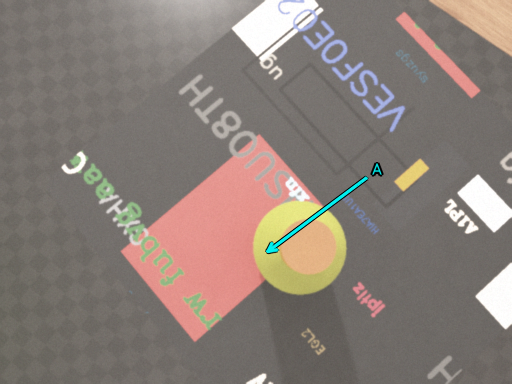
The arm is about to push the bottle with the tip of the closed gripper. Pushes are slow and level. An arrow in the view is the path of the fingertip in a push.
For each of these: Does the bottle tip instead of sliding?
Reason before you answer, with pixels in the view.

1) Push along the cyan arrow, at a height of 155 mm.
Center of mass: (293, 247)
Path: (366, 178) to (267, 251)
The push is 155 mm up, and the edge of the base is 28 mm past the center of mass.
Tipping takes table friction over about 0.2, and most tables have more.
Answer: Yes
